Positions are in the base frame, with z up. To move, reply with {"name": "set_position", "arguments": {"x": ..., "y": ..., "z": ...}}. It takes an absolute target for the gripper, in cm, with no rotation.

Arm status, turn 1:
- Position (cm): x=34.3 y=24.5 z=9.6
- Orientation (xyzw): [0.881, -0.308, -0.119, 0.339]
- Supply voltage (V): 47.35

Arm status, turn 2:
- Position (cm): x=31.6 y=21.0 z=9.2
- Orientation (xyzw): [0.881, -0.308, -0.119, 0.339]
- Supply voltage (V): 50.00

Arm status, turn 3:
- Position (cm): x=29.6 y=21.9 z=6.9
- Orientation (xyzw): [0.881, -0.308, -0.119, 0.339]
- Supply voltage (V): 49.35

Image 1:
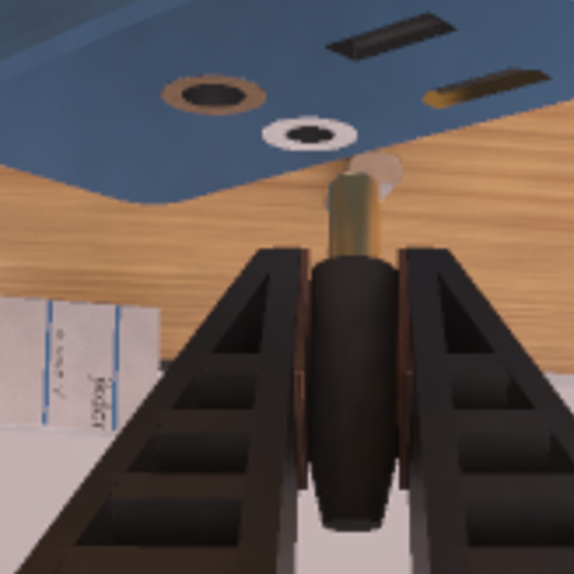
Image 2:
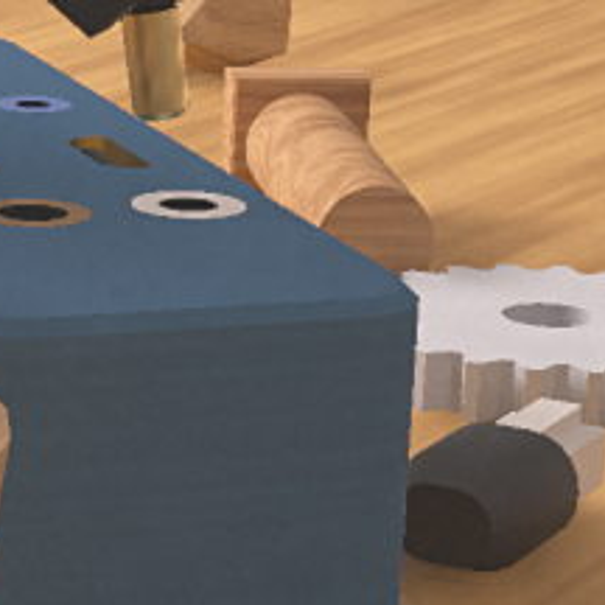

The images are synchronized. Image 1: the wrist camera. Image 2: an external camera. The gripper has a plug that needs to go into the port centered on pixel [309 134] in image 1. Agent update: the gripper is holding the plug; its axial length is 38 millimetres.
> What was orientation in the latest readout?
[0.881, -0.308, -0.119, 0.339]
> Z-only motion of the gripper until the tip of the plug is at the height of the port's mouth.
{"name": "set_position", "arguments": {"x": 29.6, "y": 21.9, "z": 6.2}}
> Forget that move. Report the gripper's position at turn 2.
x=31.6 y=21.0 z=9.2
